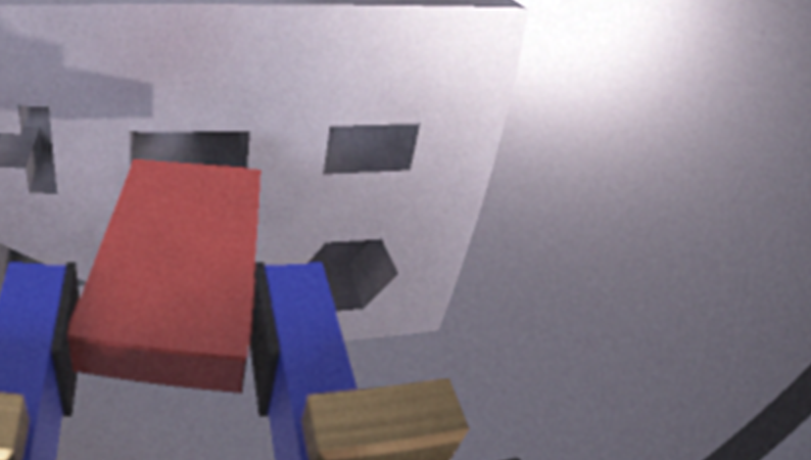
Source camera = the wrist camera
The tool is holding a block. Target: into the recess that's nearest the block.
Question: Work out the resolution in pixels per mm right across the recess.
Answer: 3.7
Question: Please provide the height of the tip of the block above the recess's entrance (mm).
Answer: 28
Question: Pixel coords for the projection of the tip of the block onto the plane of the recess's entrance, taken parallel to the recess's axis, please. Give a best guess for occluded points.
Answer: [191, 120]
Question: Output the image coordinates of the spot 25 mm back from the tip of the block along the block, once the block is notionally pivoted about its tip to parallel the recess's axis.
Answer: [201, 254]
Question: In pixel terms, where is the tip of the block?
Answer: [196, 181]
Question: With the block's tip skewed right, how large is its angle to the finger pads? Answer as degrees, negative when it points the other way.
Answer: 9
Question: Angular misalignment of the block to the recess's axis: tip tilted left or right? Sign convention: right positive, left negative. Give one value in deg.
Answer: 9
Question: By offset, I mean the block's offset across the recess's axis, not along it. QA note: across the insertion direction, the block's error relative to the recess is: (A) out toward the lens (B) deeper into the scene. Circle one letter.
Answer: A
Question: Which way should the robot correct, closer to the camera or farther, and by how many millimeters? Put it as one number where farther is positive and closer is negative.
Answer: +10 mm
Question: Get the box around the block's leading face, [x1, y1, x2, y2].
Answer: [135, 159, 258, 201]
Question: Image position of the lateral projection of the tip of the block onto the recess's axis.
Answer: [193, 216]
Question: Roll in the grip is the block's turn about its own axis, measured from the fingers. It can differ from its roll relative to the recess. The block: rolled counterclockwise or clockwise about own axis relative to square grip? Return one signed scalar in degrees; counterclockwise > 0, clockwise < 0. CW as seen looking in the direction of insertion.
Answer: 0
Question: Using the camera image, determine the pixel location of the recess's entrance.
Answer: [189, 153]
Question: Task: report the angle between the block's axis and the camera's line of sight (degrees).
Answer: 35
